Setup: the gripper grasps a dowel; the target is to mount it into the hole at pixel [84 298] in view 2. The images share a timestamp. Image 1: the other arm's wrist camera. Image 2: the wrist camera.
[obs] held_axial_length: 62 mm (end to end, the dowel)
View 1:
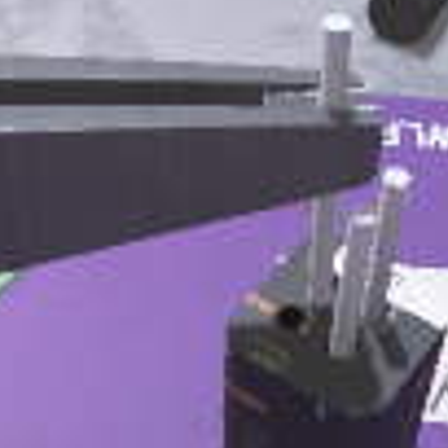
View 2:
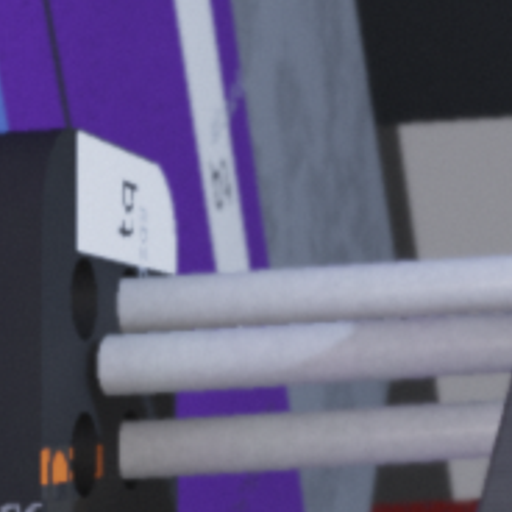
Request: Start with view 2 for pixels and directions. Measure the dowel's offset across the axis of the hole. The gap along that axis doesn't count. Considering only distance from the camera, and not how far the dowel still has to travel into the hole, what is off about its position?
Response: It is too far from the camera

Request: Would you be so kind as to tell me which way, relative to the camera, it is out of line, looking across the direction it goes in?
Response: Away from the camera

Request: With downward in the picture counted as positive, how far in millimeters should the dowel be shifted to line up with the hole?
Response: -5.1 mm

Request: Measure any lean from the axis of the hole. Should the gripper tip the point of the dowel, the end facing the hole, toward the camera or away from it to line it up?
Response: Toward the camera

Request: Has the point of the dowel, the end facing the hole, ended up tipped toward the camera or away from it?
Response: Away from it
